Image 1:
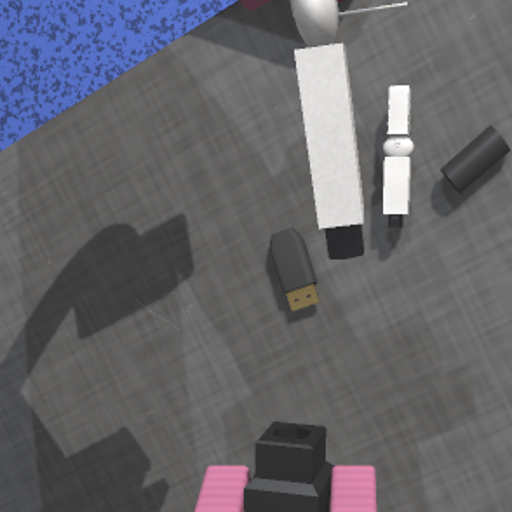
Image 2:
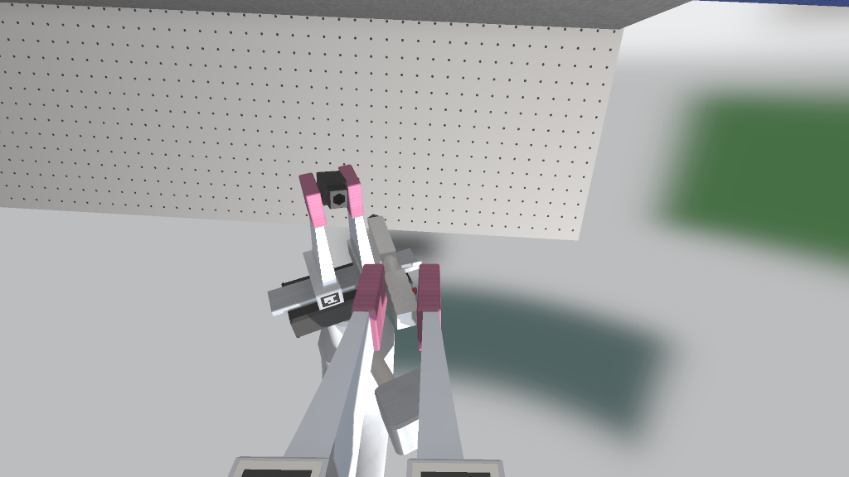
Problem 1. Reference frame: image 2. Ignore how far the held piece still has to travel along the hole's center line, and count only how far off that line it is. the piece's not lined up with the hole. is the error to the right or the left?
to the right
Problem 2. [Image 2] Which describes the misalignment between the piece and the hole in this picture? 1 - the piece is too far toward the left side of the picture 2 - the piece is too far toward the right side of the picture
2
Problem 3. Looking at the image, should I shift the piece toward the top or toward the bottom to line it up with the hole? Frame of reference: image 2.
Shift it toward the bottom of the image.
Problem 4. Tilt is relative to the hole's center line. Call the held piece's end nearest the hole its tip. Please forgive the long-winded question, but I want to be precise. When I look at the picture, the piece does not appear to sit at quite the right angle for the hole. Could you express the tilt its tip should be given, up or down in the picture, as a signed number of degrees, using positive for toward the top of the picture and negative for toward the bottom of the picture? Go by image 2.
-6°
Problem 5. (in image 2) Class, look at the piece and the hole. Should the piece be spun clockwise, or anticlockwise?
clockwise
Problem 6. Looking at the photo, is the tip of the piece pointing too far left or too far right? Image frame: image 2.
It's pointing too far right.
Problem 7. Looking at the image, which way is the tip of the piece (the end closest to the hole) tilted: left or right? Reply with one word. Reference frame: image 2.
right
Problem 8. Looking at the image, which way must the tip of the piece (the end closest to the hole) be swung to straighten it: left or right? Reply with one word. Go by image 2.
left
